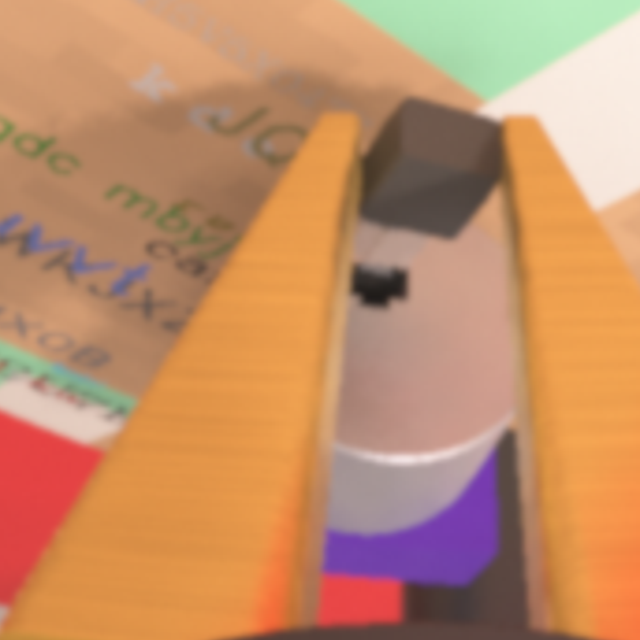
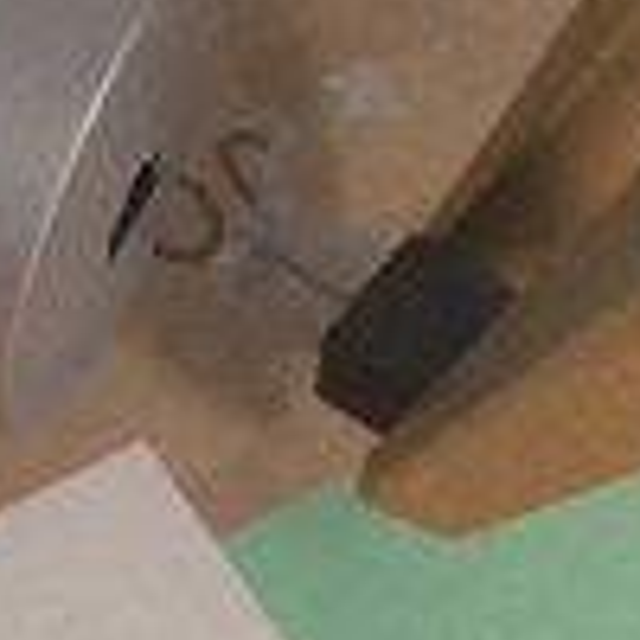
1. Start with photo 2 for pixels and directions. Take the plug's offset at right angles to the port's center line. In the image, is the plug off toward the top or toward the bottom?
Top

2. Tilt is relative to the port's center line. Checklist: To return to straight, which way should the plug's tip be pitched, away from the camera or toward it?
The tip should be pitched 6.5° toward the camera.

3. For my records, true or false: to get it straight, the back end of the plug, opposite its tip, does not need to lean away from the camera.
False

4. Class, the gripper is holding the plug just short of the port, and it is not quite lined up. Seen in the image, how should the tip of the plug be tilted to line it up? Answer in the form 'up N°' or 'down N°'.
down 9.6°
